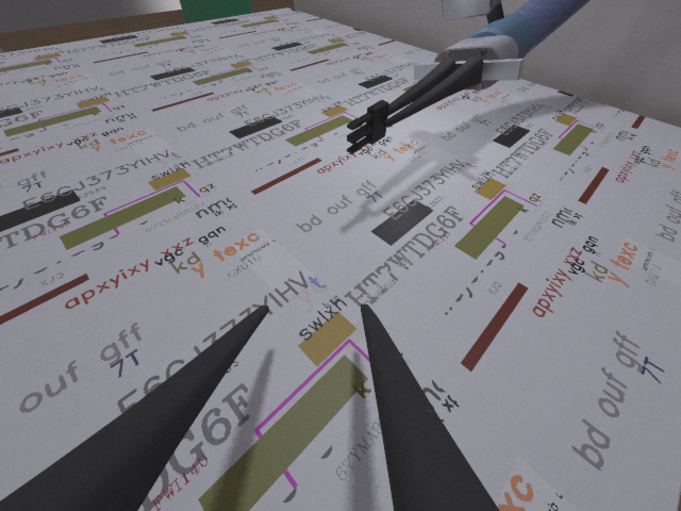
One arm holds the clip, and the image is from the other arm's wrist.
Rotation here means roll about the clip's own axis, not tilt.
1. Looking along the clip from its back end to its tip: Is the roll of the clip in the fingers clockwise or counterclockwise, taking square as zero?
Counterclockwise
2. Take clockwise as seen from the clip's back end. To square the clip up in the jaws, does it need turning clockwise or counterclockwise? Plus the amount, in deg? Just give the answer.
Clockwise, 15°
